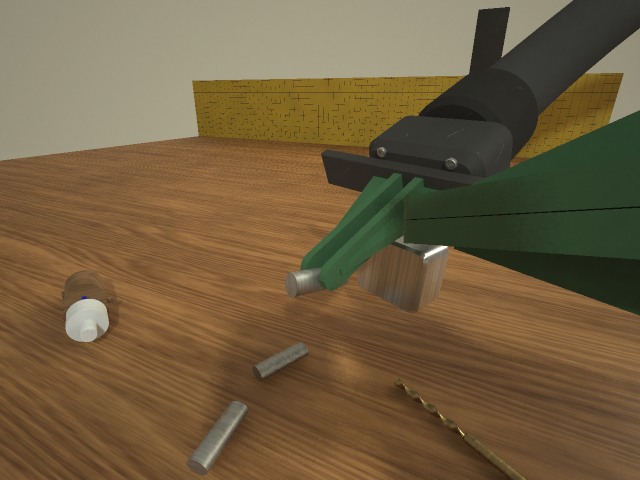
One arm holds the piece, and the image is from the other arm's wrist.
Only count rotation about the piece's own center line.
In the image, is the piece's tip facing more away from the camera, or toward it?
toward
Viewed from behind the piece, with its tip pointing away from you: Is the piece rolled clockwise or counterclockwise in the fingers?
clockwise
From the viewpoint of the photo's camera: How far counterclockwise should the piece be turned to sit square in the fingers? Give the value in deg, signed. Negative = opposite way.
-19
